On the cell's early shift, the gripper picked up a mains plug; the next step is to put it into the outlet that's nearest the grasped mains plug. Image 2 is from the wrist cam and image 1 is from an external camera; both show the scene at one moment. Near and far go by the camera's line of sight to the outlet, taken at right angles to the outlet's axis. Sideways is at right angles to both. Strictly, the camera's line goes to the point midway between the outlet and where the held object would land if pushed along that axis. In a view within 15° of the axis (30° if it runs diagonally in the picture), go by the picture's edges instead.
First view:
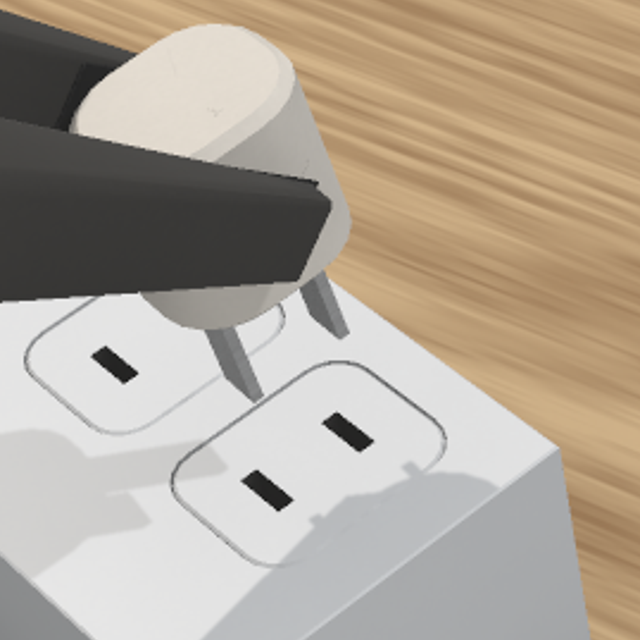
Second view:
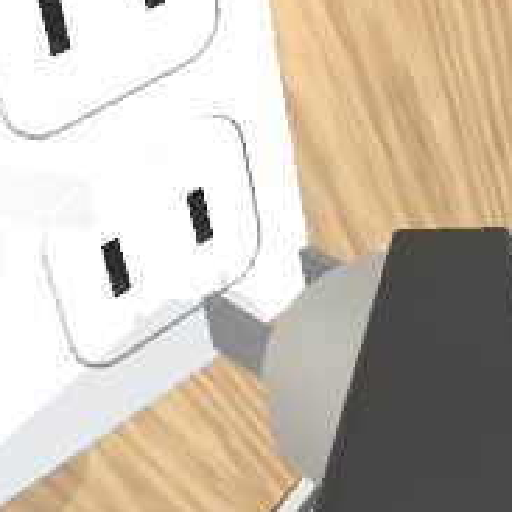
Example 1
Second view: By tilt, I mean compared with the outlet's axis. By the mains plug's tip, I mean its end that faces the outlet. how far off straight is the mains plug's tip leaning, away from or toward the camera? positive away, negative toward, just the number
+8°
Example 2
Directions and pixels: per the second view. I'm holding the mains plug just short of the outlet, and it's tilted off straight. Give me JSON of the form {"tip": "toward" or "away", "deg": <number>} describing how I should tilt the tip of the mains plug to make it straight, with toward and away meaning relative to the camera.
{"tip": "toward", "deg": 8}
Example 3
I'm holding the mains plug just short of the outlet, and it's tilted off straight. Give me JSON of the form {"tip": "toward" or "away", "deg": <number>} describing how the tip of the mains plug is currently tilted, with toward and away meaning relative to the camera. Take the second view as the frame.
{"tip": "away", "deg": 8}
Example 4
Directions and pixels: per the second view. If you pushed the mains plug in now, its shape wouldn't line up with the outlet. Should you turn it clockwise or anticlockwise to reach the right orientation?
Turn it anticlockwise.
